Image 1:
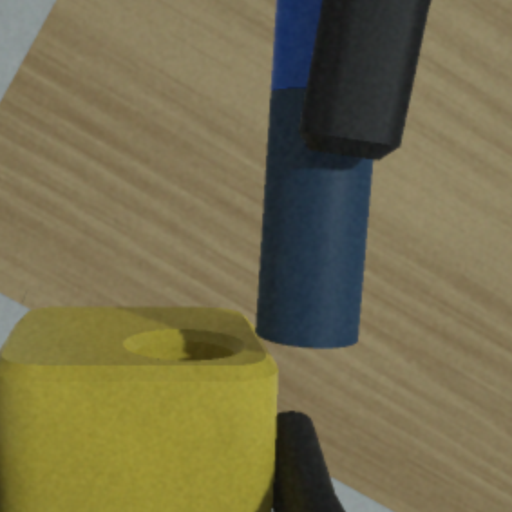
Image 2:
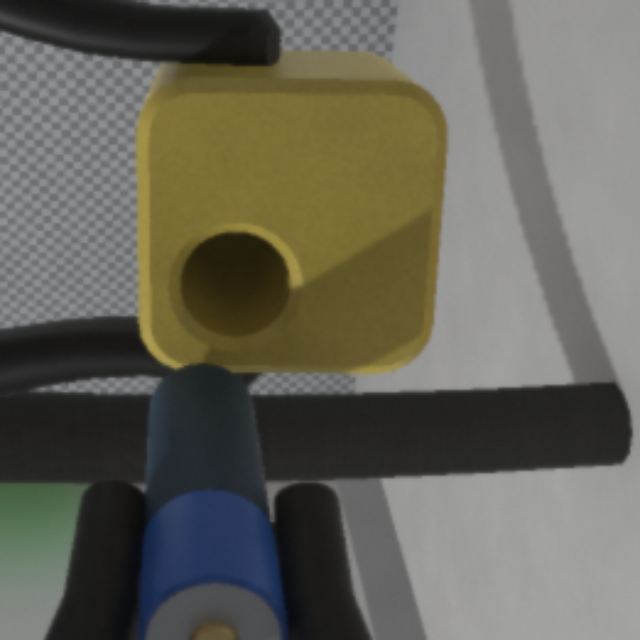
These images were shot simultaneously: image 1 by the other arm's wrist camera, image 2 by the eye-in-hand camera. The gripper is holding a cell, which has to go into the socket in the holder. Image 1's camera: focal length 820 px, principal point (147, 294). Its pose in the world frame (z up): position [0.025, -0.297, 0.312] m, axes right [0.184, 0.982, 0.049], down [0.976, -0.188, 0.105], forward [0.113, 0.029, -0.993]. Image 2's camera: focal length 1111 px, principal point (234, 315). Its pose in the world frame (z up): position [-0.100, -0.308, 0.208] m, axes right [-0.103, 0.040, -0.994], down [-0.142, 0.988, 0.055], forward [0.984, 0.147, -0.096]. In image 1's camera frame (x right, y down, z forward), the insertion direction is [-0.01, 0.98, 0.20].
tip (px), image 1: (306, 338)
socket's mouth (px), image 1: (184, 343)
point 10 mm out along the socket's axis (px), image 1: (185, 276)
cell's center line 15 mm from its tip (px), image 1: (313, 232)
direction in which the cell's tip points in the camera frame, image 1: [-0.04, 0.99, 0.16]
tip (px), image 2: (201, 409)
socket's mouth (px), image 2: (235, 288)
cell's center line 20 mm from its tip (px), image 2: (205, 483)
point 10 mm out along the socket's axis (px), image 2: (237, 312)
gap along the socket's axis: 2.0 mm
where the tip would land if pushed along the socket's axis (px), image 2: (201, 403)
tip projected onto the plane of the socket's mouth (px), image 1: (305, 352)

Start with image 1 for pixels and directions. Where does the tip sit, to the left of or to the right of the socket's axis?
right

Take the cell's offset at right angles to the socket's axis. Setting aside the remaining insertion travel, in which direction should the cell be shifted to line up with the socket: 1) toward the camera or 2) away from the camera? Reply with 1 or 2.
2

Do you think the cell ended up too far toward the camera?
Yes

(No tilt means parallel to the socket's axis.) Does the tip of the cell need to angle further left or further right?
Further right

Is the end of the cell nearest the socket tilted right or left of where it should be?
left

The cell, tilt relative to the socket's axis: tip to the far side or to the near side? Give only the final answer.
near side

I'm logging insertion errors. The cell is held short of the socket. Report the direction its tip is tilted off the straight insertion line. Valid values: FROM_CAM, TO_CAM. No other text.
TO_CAM

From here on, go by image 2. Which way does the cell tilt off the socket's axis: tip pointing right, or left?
left
